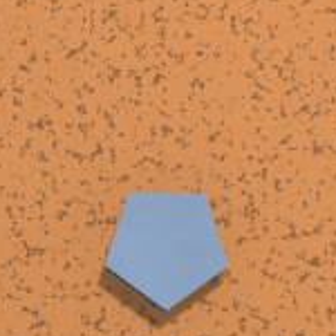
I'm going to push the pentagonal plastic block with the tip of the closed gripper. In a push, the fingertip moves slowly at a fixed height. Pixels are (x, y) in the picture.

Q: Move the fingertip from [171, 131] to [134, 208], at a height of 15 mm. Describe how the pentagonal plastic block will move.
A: It slides, and turns counterclockwise by about 30° (seen from above).
